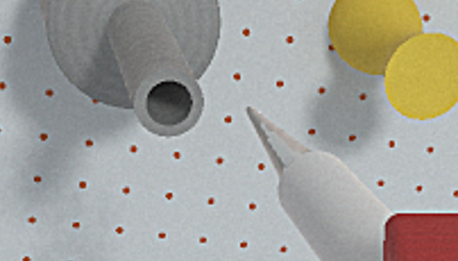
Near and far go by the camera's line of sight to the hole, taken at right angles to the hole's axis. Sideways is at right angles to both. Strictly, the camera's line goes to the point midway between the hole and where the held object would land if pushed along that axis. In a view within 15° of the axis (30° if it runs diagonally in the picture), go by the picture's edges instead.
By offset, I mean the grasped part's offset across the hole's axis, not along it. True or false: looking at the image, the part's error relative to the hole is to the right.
True

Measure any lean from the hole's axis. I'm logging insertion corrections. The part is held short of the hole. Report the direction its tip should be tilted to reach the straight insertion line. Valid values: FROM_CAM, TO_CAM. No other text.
TO_CAM

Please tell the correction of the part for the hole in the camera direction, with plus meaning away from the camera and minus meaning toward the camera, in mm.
-7.1 mm

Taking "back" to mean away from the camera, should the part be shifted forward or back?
forward

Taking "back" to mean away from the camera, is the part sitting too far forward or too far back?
too far back
